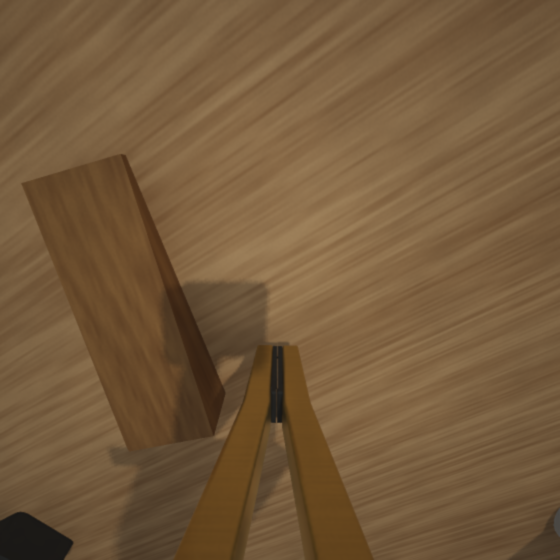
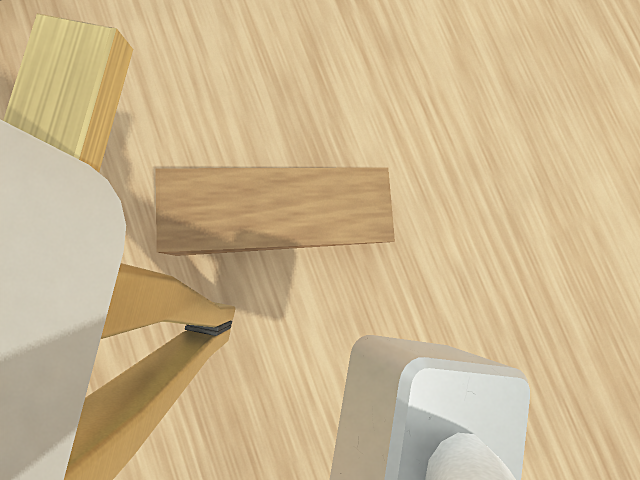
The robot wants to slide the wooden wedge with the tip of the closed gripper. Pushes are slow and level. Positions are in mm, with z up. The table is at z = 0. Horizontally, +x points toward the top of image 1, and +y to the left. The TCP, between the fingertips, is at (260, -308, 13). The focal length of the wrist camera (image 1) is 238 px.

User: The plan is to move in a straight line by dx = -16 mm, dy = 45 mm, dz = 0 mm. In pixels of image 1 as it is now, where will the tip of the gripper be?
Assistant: (179, 387)

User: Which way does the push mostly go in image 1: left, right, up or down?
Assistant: left

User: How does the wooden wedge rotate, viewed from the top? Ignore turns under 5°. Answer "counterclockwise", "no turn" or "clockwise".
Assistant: clockwise
